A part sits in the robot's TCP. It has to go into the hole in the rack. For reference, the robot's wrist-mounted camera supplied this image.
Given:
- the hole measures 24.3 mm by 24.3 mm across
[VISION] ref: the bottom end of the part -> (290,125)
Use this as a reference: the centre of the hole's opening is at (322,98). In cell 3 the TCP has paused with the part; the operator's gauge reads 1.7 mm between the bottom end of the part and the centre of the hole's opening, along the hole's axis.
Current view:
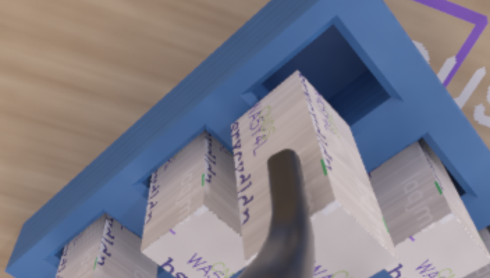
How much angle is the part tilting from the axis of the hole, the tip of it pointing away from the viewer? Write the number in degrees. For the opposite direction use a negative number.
-2
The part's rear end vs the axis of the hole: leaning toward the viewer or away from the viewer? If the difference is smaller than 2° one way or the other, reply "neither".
Away
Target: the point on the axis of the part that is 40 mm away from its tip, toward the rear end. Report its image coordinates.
(316,234)
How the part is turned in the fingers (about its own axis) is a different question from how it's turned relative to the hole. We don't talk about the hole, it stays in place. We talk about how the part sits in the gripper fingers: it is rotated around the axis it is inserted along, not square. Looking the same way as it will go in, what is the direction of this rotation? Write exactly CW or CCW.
CCW
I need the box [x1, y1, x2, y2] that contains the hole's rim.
[251, 27, 392, 158]
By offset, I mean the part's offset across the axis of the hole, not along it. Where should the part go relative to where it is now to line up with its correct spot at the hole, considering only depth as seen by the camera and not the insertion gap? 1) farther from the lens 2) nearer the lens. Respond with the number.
2
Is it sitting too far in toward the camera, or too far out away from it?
Too far out away from it
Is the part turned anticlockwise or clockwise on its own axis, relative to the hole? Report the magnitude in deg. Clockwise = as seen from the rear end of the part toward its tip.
Anticlockwise, 1°
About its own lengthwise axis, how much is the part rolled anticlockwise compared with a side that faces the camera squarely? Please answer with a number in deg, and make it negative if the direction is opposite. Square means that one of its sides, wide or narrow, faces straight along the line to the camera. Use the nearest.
27
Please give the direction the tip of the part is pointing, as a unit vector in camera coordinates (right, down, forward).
[-0.04, -0.69, 0.72]
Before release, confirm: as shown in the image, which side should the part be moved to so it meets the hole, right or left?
Right
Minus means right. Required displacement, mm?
-9.0 mm
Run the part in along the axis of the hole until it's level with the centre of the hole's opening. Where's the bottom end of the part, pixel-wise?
(289,121)
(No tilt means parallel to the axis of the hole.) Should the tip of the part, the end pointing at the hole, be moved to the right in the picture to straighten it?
Yes
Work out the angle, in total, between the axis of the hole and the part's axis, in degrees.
3°
